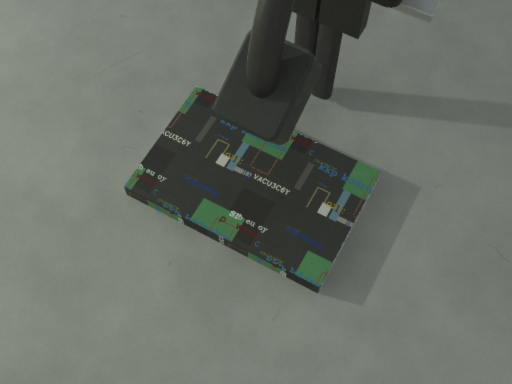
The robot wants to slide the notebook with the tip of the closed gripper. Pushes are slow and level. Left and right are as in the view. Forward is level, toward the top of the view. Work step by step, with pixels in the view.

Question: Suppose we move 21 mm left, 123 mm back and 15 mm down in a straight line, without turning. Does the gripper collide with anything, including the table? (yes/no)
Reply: Path of the gripper's tip: (311, 89) to (281, 281)
Height above the table: 7 mm to -9 mm
After 34 mm, a finger hits the notebook at (307, 144).
Answer: yes
